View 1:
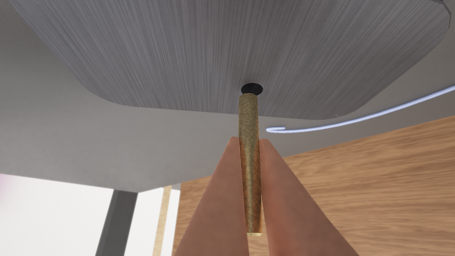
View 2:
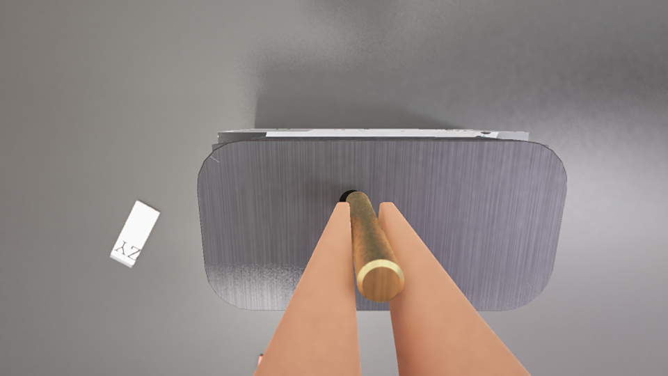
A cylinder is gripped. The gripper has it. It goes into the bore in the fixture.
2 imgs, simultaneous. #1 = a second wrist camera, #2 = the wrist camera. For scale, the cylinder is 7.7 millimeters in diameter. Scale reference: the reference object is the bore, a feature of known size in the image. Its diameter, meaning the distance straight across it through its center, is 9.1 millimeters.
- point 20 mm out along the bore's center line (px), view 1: [252, 133]
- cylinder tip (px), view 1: [248, 97]
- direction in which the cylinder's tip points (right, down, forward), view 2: [0.00, -0.21, 0.98]
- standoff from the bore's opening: 3.1 mm
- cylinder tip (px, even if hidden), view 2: [357, 202]
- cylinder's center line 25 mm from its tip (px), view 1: [248, 155]
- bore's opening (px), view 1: [251, 90]
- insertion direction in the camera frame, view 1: [0.04, -0.89, 0.45]

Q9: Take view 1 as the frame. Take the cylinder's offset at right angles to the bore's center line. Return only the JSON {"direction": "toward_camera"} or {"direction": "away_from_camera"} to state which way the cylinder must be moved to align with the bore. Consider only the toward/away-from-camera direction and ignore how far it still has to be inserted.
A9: {"direction": "toward_camera"}

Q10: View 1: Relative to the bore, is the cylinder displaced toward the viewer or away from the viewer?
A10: Away from the viewer
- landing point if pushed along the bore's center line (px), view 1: [248, 91]

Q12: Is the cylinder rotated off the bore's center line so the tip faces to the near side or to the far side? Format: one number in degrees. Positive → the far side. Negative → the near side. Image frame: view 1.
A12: 0
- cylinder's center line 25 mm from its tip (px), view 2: [365, 229]
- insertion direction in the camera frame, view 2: [0.00, -0.21, 0.98]
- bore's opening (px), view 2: [352, 202]
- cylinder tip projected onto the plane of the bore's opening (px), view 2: [356, 199]
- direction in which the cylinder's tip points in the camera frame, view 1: [0.04, -0.89, 0.45]
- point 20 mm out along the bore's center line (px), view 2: [356, 222]
